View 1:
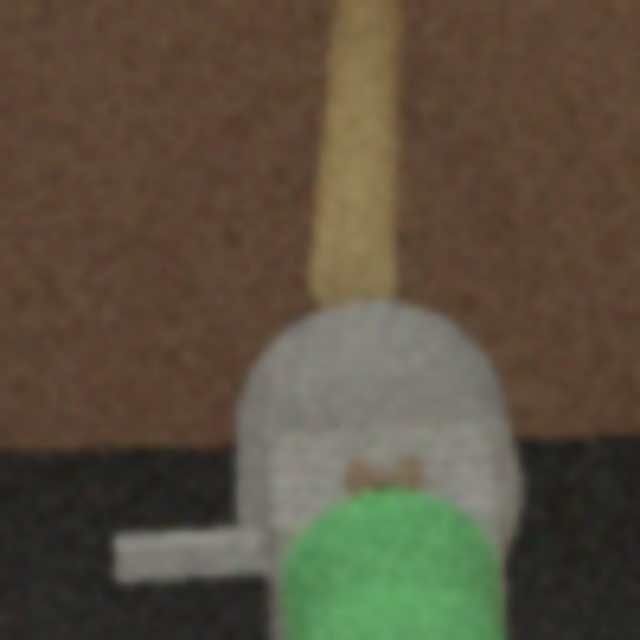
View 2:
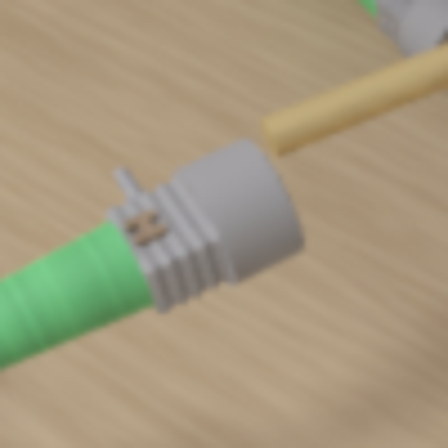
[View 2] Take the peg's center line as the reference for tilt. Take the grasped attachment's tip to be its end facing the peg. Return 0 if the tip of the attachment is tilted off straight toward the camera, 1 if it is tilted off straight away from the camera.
1
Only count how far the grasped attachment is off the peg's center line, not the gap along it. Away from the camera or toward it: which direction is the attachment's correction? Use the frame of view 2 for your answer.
Toward the camera.
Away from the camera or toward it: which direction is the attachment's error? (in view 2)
Away from the camera.
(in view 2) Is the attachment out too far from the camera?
Yes
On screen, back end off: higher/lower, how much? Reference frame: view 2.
Lower, 3°
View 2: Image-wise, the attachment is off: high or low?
Low
